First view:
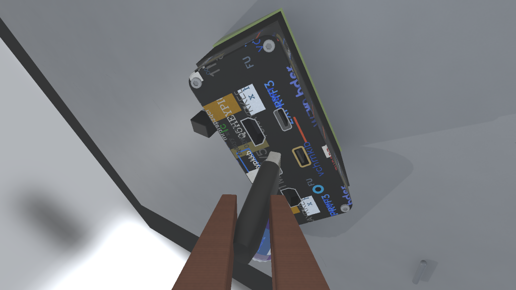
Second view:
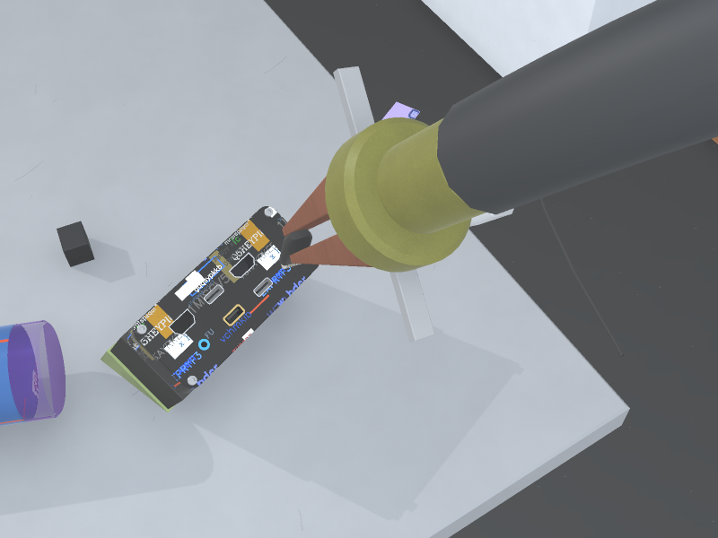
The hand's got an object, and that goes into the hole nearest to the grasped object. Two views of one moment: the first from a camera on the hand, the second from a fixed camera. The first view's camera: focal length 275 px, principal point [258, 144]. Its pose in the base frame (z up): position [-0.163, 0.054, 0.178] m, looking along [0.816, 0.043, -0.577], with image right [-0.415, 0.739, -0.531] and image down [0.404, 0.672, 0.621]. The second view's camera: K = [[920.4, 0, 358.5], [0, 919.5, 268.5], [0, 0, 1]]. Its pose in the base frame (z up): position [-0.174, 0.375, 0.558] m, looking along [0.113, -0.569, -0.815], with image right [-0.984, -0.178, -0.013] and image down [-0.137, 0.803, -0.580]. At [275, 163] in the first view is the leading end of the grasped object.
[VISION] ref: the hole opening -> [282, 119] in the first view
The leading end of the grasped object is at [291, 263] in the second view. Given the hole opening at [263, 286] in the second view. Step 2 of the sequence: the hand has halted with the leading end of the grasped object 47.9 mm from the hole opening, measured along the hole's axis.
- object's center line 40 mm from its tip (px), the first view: [241, 253]
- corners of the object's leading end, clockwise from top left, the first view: [270, 150], [281, 152], [280, 175], [269, 173]
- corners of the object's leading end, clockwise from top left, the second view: [280, 262], [299, 257], [302, 263], [282, 269]
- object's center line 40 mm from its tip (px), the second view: [299, 234]
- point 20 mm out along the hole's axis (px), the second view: [272, 279]
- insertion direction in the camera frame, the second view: [-0.38, 0.25, 0.89]
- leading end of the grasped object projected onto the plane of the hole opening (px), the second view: [267, 282]
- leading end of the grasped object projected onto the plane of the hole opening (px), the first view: [279, 112]

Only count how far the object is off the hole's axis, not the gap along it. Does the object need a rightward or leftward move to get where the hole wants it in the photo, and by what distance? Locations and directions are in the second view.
Leftward, 3.1 mm

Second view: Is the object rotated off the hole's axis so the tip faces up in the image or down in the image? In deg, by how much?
down, 8°

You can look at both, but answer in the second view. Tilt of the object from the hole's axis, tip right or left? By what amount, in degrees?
right, 12°

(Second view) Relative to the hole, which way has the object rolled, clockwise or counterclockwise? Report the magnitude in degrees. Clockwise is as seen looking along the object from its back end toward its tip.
clockwise, 28°

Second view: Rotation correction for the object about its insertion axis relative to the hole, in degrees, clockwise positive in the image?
-28

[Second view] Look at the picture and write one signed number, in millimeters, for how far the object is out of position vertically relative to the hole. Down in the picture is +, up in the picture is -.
-3.2 mm

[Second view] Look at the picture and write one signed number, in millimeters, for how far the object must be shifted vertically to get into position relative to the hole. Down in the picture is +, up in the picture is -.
+3.2 mm
